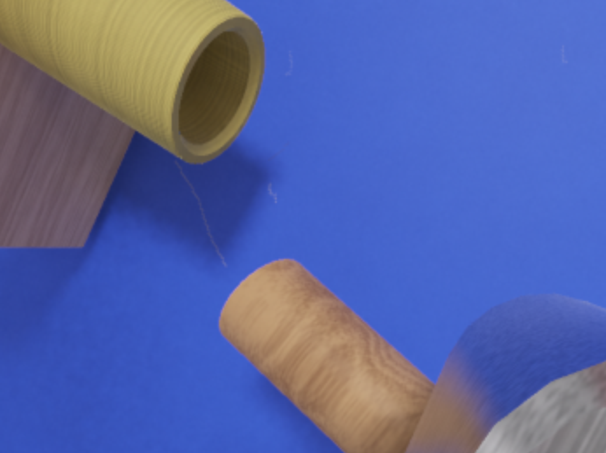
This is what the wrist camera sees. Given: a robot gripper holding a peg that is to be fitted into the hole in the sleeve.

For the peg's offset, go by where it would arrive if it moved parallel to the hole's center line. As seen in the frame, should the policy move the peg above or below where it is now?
Above
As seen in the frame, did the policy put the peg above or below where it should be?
Below
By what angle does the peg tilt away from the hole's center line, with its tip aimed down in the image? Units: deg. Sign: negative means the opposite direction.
-8
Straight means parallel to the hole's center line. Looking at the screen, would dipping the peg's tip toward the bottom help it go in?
Yes
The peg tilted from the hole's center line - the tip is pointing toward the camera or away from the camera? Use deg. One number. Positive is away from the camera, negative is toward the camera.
17
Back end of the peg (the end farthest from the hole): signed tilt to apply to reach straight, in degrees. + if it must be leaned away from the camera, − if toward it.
17°
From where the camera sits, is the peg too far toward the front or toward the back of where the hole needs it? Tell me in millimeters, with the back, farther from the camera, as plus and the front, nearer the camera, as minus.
+3.9 mm
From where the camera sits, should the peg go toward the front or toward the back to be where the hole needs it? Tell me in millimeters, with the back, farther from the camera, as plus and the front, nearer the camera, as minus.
-3.9 mm
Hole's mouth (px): [222, 95]
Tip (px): [264, 301]
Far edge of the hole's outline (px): [241, 117]
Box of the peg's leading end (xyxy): [219, 259, 304, 340]
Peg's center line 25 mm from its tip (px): [325, 358]
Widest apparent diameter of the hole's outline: 119 px
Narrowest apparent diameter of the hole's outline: 61 px
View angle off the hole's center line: 64°
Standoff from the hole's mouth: 34.8 mm
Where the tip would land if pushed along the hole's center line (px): [152, 233]
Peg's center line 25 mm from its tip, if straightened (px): [340, 347]
